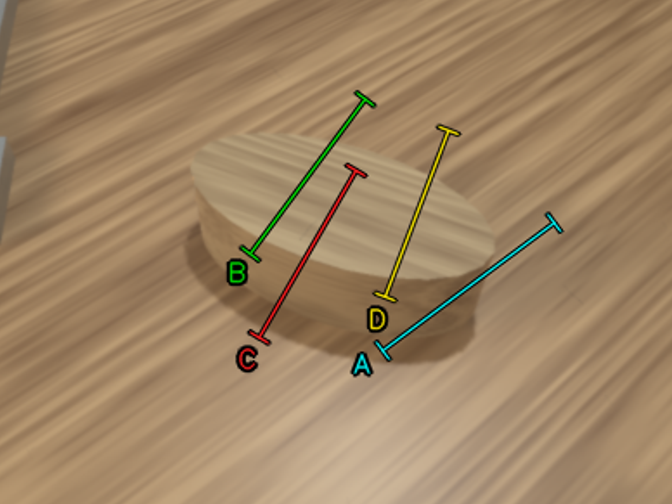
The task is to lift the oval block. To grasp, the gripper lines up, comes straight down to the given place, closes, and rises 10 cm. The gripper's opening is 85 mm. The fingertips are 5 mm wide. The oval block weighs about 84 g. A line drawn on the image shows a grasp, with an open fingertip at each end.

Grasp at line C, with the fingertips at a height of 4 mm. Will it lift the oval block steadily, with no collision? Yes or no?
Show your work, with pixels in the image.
Open fingertips: [259, 337] and [356, 170]
Way in: clear.
The fingers overlap it by 28 mm from their tips.
Width at the pads: 51 mm
Once gripped, the pads press on it head-on.
Weight: about 84 g
Center of mass: [335, 232], 9 mm horizontally from the middle of where it's gripped
The pads can hold that.
Answer: Yes
